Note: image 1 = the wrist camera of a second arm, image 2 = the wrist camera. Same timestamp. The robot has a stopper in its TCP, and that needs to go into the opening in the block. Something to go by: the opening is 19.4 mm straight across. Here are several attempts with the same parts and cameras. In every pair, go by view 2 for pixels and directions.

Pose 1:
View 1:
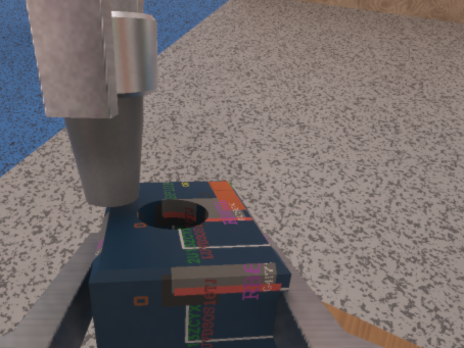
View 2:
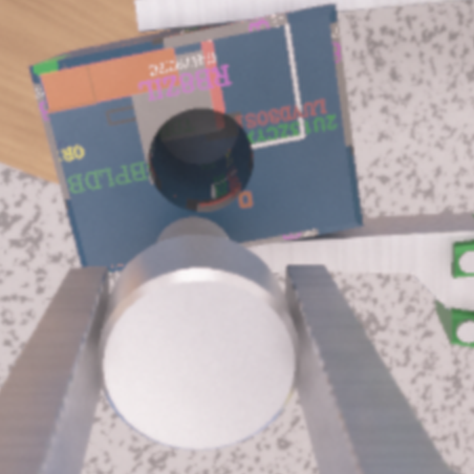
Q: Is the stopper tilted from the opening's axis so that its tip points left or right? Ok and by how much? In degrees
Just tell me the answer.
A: left, 1°
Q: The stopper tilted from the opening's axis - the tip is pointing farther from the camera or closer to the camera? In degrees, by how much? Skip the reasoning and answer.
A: closer, 1°
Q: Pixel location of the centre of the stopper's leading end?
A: (193, 254)
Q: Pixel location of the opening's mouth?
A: (200, 161)
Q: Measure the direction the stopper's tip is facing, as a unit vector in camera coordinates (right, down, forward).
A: [-0.01, -0.34, 0.94]

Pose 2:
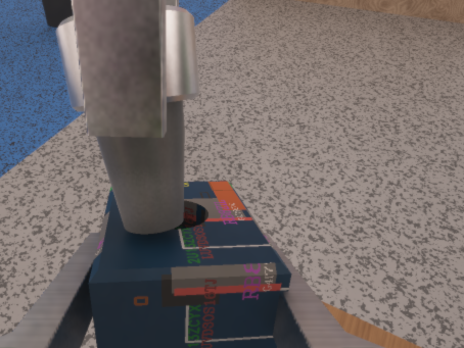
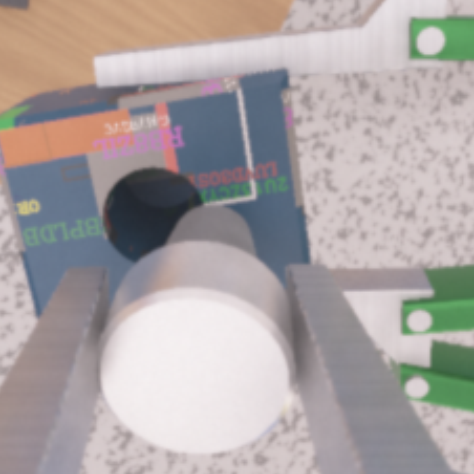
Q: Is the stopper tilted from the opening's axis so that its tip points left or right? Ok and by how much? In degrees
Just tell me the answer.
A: right, 4°
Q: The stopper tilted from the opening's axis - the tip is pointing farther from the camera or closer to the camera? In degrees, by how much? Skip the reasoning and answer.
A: closer, 7°
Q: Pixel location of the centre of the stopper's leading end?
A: (212, 240)
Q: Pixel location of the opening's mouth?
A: (154, 218)
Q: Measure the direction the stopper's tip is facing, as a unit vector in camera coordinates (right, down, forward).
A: [0.09, -0.44, 0.89]

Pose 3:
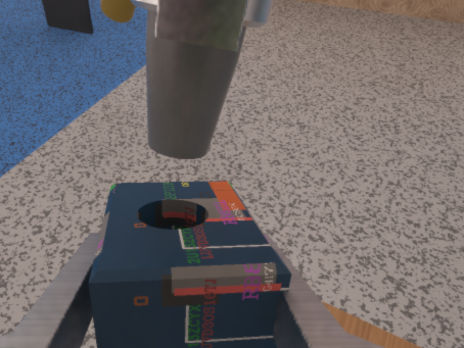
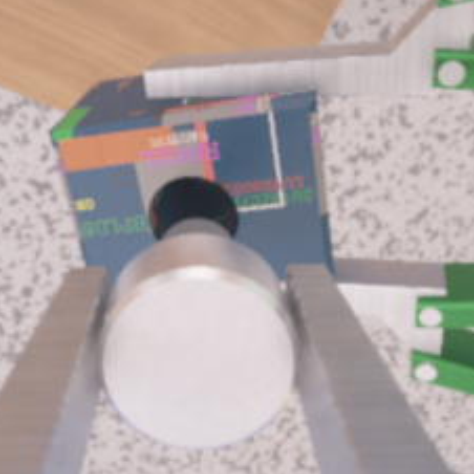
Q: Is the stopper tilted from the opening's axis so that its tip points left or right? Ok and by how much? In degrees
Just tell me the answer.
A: left, 5°
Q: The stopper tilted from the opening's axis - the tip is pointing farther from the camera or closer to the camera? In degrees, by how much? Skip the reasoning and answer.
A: farther, 10°
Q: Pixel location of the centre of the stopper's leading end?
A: (196, 255)
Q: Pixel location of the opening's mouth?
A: (193, 218)
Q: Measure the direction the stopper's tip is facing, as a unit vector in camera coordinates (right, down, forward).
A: [0.01, -0.32, 0.95]

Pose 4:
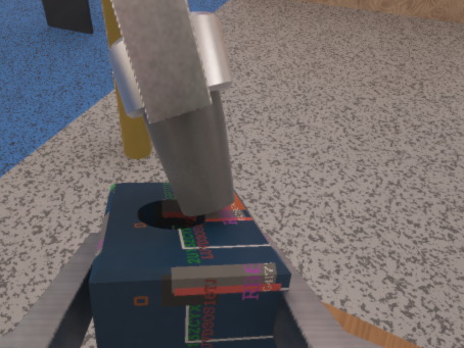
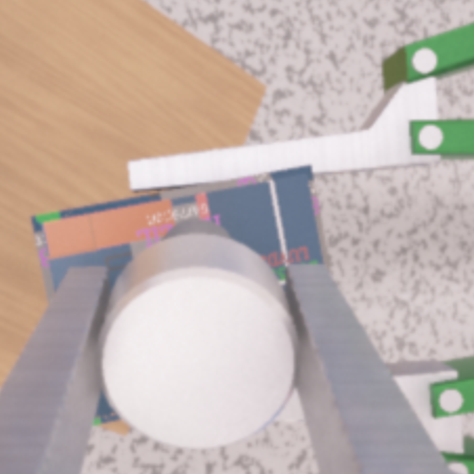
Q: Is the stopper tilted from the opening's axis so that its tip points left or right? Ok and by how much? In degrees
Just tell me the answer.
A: right, 8°
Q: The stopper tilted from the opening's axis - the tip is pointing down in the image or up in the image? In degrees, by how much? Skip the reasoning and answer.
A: up, 18°
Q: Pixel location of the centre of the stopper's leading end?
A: (196, 255)
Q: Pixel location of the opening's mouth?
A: (195, 305)
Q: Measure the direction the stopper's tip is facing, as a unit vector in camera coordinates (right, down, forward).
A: [0.01, -0.32, 0.95]
